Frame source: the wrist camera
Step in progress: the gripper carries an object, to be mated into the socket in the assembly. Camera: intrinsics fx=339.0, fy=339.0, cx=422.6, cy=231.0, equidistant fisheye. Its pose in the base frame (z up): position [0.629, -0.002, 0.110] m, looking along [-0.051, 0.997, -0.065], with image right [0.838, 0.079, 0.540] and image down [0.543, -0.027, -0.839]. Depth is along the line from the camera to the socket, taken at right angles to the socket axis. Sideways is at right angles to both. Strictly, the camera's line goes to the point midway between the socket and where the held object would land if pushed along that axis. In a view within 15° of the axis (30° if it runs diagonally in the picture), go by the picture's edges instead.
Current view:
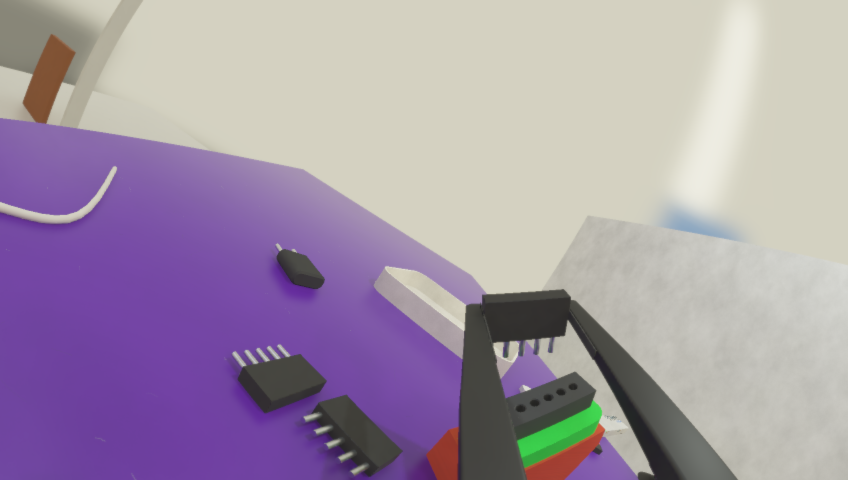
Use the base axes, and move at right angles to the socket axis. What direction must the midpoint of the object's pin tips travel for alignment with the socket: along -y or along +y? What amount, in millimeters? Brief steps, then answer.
Move right ≈ 17.9 mm, along [0.84, -0.31, 0.43]
Move farther from the camera ≈ -13.5 mm, along [0.14, 0.91, 0.39]
y: 17.9 × -0.31 + -13.5 × 0.91 = -17.8 mm
Answer: 17.8 mm -y
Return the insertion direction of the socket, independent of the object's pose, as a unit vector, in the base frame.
[0.52, 0.27, -0.81]
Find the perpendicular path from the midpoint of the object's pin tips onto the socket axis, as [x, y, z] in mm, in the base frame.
[13.2, -17.9, 2.5]
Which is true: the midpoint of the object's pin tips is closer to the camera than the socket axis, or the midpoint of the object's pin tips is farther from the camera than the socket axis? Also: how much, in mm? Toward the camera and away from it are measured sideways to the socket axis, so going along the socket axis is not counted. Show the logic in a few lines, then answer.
Leading end at (520, 354), socket at (548, 397)
Gap along the axis ≈ 13.0 mm
Pushed straight in, it lands at (517, 374)
Its miss has a component of 17.7 px farther from the camera
Scale that way ≈ 1.3 px/mm
Offset = 17.7 / 1.3 = 13.6 mm
Answer: 13.6 mm farther
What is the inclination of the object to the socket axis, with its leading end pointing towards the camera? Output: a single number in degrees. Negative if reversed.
2
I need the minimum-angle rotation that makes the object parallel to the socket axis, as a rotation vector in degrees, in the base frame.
[2, 1, 2]
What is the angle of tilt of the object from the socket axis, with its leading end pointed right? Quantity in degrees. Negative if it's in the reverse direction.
2
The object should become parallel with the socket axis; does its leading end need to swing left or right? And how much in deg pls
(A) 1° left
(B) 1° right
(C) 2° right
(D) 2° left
D
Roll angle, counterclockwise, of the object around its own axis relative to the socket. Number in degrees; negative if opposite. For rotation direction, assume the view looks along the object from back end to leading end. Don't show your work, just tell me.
-18
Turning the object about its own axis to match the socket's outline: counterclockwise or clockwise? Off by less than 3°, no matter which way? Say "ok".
Counterclockwise
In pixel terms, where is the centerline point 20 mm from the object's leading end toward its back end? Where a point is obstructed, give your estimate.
(524, 320)
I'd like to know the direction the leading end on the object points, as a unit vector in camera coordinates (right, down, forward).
[0.03, 0.97, 0.25]
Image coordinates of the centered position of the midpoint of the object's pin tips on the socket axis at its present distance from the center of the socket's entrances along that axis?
(553, 377)
